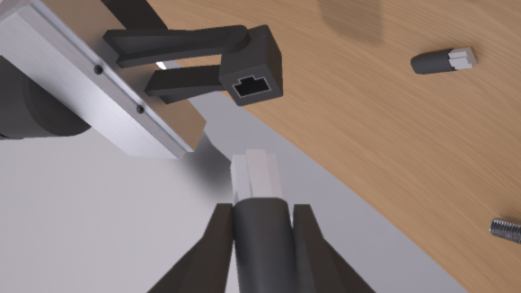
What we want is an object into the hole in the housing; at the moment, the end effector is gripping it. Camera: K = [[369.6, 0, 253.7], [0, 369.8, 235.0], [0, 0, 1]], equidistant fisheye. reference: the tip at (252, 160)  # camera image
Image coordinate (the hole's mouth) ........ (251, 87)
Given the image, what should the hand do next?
Swing the object's tail end 7.7° left and 2.1° farther from the camera, pivoting on its tip. Twist it 32.1° counterclockwise, as seen from its tail end. Move the object 0.8 mm left and 14.5 mm farther from the camera. Then slide it straight in.
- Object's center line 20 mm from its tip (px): (261, 225)
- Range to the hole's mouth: 14.0 cm
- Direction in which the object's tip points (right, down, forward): [-0.12, -0.92, 0.37]
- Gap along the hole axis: 41.1 mm
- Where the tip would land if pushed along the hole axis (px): (254, 59)
